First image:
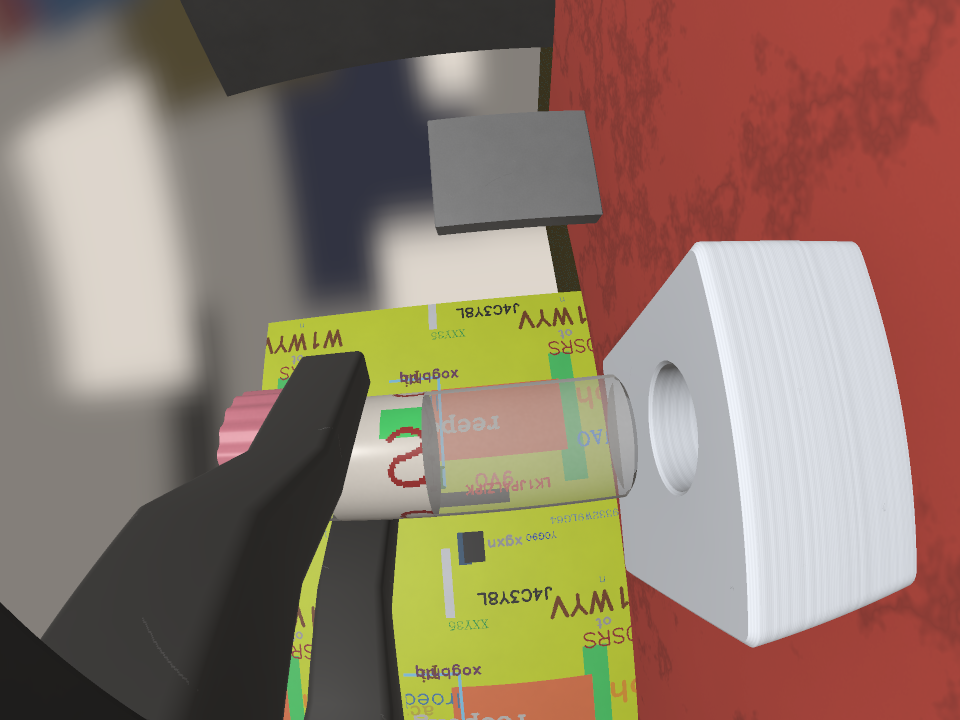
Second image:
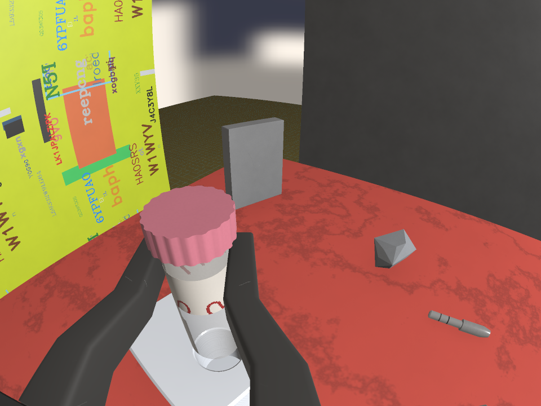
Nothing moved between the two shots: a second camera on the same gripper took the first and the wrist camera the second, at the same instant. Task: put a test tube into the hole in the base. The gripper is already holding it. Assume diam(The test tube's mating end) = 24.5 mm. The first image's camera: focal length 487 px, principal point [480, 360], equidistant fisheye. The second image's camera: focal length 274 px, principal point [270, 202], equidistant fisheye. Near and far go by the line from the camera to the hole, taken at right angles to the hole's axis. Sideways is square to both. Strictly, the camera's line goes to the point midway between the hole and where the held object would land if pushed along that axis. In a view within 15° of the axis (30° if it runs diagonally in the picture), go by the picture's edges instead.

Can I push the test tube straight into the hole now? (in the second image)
Yes. It's lined up and straight, so push it straight in.
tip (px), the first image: [621, 435]
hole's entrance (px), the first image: [670, 428]
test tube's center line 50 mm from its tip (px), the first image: [369, 458]
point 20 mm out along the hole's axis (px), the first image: [574, 440]
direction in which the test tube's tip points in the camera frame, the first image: [1.00, -0.09, -0.01]
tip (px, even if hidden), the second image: [215, 338]
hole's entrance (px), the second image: [218, 348]
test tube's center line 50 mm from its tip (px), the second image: [198, 268]
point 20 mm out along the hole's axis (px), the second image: [213, 328]
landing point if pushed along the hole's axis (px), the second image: [218, 348]
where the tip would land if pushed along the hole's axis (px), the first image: [670, 428]
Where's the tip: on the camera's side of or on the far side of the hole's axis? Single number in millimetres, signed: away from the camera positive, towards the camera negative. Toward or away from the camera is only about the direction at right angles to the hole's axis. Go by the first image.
-0.1
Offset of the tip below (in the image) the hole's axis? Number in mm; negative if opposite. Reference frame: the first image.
0.0
